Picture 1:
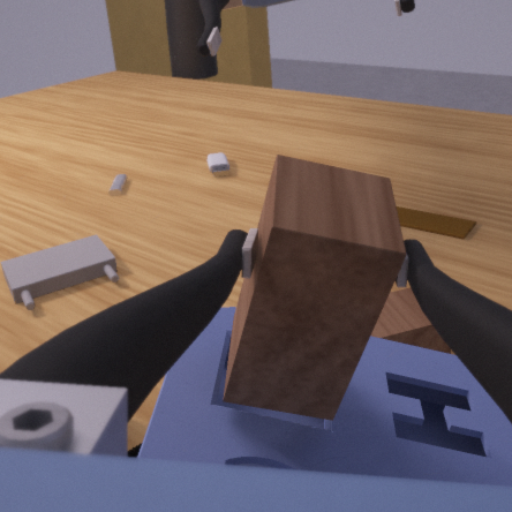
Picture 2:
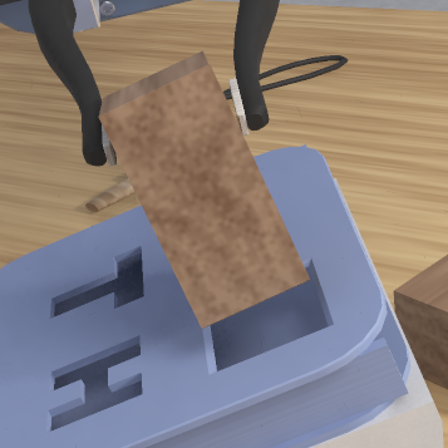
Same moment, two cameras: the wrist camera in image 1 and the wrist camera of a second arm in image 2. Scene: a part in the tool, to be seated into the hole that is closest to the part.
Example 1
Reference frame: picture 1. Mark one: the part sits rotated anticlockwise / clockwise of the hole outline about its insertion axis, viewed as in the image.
anticlockwise

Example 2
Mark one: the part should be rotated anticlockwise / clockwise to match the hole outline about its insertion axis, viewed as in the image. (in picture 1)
clockwise

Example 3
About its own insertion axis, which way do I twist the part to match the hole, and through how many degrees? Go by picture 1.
Clockwise, through 4 degrees.

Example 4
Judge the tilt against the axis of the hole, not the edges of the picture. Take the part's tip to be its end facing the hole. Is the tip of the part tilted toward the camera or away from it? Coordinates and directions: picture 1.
away

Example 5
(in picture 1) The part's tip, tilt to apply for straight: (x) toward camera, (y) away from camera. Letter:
x

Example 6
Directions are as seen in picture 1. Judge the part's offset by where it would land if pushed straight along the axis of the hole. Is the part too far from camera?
No

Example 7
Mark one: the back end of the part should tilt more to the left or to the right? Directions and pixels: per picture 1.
left

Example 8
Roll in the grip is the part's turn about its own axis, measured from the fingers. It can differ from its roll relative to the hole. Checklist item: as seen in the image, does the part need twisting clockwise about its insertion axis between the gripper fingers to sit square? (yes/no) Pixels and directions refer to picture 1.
Yes
